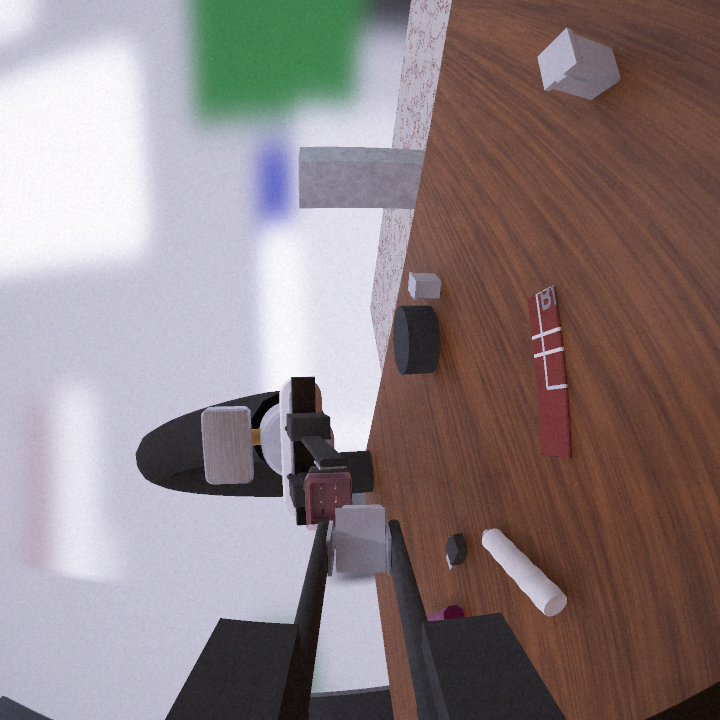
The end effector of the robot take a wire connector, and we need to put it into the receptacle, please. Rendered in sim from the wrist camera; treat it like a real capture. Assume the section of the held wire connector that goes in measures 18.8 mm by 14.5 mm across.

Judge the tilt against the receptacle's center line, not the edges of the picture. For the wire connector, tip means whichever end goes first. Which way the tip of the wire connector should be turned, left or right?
It should be turned to the left.
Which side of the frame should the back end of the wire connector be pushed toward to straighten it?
Right
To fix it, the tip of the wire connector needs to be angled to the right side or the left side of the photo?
It needs to be angled to the left side.
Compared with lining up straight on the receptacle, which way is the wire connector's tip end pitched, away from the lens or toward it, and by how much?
Away from the lens, 13°
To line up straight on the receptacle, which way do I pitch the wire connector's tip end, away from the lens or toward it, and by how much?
Toward the lens, 13°
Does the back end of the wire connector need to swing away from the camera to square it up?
Yes
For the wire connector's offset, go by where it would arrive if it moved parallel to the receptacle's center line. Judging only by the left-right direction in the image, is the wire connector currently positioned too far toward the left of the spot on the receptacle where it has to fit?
No
